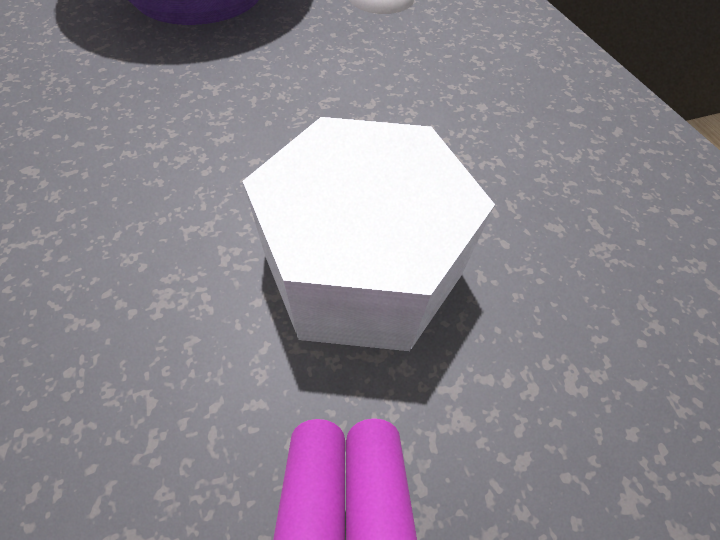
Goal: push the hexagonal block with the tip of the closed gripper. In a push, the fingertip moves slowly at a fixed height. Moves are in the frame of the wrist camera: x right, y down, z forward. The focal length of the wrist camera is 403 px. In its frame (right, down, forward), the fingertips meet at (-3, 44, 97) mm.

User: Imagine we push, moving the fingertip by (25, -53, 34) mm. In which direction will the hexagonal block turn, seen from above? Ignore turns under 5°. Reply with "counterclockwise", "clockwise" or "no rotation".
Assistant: counterclockwise

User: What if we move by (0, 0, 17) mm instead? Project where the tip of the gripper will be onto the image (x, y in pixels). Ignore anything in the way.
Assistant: (347, 425)
